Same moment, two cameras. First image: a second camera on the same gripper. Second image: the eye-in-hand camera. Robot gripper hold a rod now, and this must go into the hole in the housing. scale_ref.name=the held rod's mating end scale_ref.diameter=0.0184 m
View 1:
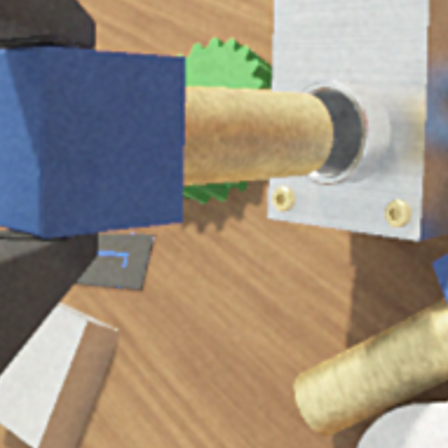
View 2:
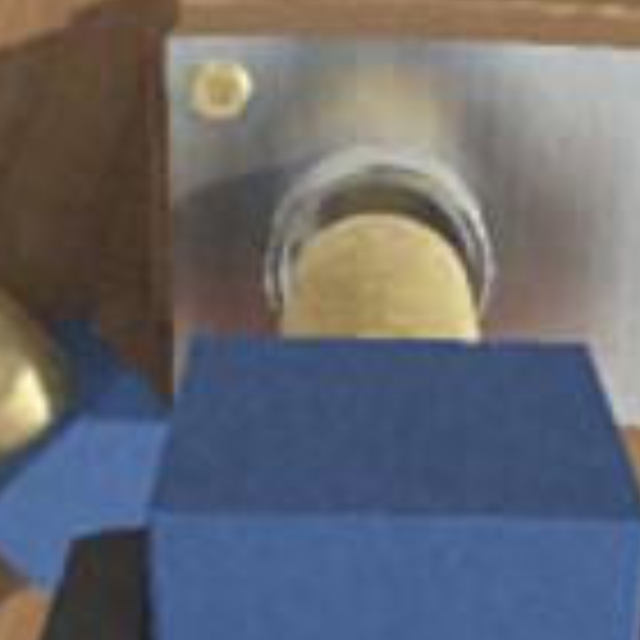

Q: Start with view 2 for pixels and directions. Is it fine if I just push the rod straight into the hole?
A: Yes. It's lined up and straight, so push it straight in.
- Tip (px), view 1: (298, 134)
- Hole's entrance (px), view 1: (324, 132)
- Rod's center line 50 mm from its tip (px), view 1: (120, 136)
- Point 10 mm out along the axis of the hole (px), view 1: (297, 133)
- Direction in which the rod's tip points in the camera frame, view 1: [0.73, -0.02, 0.69]
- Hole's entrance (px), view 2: (379, 273)
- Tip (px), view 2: (377, 302)
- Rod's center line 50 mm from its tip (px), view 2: (385, 528)
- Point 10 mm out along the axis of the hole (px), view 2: (380, 304)
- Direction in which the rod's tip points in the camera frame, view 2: [-0.04, -0.54, 0.84]
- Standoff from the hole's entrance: 9.6 mm
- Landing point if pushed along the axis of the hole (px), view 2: (375, 273)
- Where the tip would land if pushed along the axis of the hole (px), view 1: (324, 134)
